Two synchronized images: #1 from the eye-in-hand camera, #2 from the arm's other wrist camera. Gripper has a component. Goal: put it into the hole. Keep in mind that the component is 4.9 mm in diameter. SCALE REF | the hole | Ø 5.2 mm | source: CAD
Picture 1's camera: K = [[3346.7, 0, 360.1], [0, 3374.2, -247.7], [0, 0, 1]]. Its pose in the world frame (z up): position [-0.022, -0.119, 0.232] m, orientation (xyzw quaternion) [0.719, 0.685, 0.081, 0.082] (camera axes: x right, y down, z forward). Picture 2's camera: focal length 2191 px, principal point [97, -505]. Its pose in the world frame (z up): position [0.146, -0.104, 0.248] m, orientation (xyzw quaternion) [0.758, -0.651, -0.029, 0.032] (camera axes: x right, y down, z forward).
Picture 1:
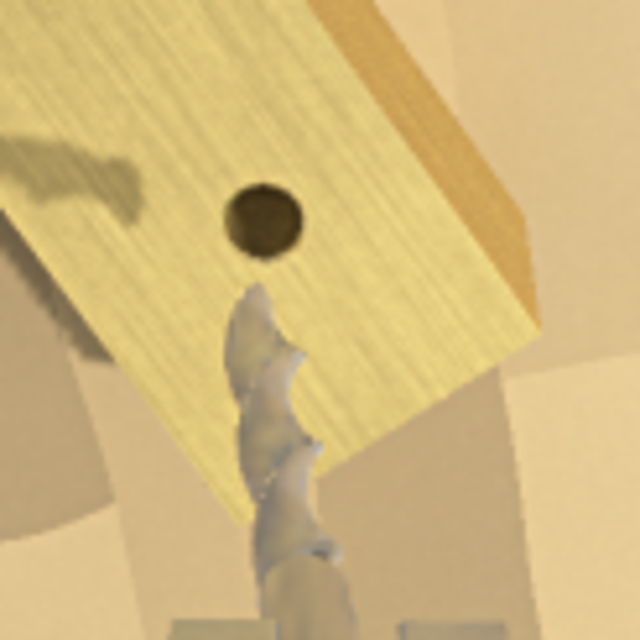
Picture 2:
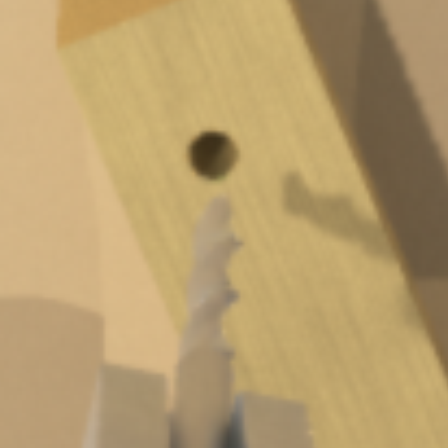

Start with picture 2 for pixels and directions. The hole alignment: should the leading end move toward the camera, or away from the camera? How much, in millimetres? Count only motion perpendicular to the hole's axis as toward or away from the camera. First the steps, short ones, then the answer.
Picture 2: leading end at [220, 217], hole at [212, 156]
Picture 1: leading end at [257, 318], hole at [263, 223]
Let g be the gap along the axis, d the offset away from picture 2's camera, and s the offset to the right in picture 2
s ≈ 0.0 mm
In picture 2 it looks 5.8 mm out along the axis: 0.37 g + 0.93 d = 5.8
In picture 1 it looks 5.8 mm out along the axis: 0.36 g - 0.86 d + 0.36 s = 5.8
Solving: g = 15.9 mm, d = -0.1 mm
So: away, 0.1 mm
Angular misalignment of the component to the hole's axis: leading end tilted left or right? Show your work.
Leading end at [220, 217]
30 mm back along its center line: [207, 348]
If it were straight, that would be at [239, 363]
The difference has a component of 29.4 px left
At about 11.66 px/mm, that's 29.4 / 11.66 = 2.5 mm
Its back end leans asin(2.5 / 30) = 5° that way, so its leading end points right
So: right
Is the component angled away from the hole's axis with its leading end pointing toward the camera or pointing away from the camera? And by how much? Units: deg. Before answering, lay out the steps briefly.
If it were straight, the component would be seen about 23° from end-on
It's seen about 21° from end-on
Its back end leans 23 - 21 = 2° toward the camera, so its leading end points away from the camera
So: away, 2°
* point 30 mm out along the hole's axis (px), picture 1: [250, 413]
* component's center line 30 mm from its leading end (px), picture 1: [296, 550]
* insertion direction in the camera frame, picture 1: [0.00, -0.23, 0.97]
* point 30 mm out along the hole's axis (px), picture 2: [228, 281]
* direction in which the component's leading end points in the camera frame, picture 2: [0.09, -0.05, 0.99]
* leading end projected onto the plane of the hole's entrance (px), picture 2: [212, 155]
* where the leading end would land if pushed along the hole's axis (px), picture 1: [263, 224]
